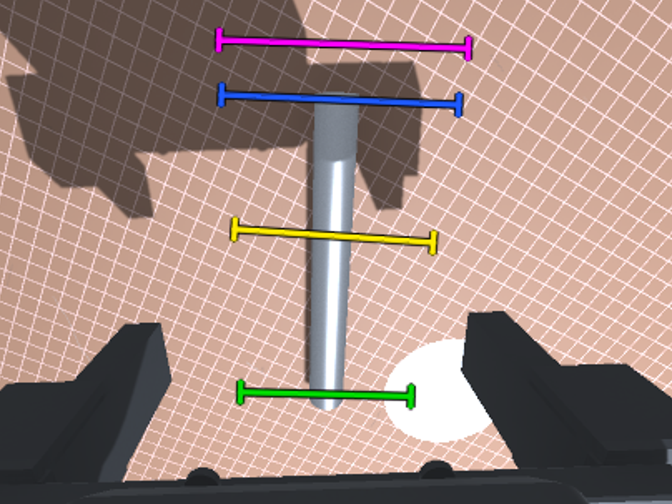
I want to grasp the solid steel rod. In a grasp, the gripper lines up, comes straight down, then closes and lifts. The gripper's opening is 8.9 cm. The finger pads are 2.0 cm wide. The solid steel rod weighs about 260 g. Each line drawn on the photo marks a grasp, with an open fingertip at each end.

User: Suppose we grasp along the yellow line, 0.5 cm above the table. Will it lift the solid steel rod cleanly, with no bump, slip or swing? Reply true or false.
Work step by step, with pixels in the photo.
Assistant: Open fingertips: (234, 229) and (433, 242)
Way in: clear.
The fingers overlap it by 1.2 cm from their tips.
Width at the pads: 1.7 cm
Once gripped, the pads press on it head-on.
Weight: about 260 g
Center of mass: (330, 268), 1.4 cm horizontally from the middle of where it's gripped
The pads can hold that.
Answer: true
